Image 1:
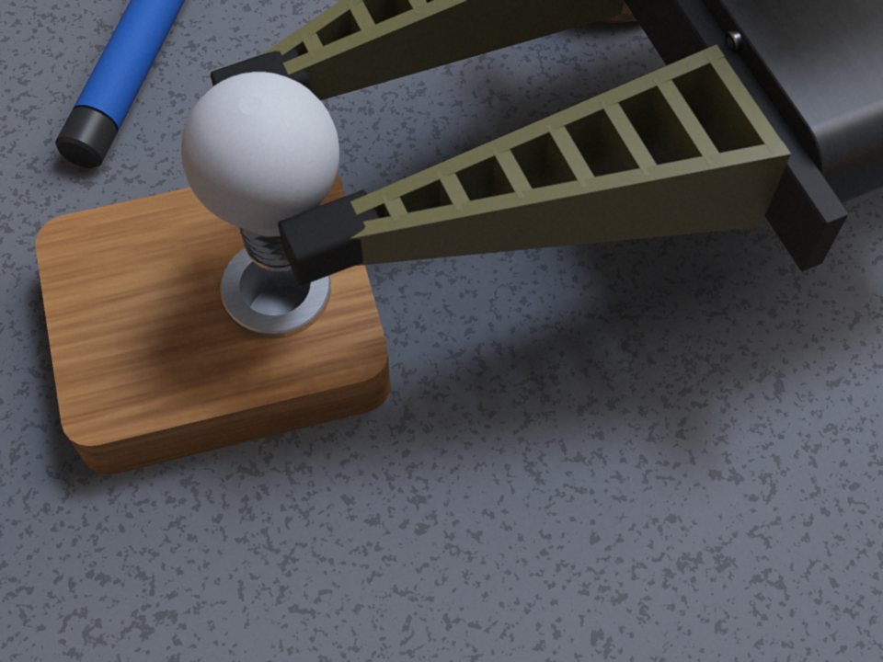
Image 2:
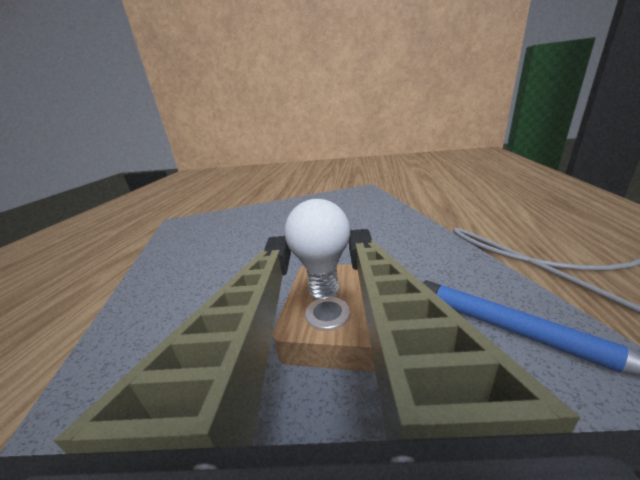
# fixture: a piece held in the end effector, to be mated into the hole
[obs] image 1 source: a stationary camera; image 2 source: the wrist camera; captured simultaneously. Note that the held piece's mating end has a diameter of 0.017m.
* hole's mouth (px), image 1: (275, 283)
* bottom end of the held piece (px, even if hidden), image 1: (280, 242)
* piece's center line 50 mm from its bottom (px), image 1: (252, 114)
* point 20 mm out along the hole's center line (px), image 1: (265, 242)
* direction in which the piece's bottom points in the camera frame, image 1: [0.00, 0.45, 0.89]
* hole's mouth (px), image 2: (327, 310)
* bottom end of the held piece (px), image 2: (324, 290)
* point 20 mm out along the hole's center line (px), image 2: (324, 284)
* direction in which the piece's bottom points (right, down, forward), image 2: [0.10, 0.89, 0.45]
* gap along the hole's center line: 18 mm
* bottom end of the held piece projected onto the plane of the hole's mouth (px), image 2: (327, 314)
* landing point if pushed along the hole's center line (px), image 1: (288, 279)
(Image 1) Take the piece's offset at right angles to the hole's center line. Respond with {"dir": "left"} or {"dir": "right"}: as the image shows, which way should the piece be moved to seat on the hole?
{"dir": "left"}
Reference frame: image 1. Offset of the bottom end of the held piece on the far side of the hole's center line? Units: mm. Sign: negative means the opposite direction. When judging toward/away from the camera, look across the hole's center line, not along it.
0
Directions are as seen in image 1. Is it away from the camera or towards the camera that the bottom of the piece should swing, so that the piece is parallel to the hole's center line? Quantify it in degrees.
0°
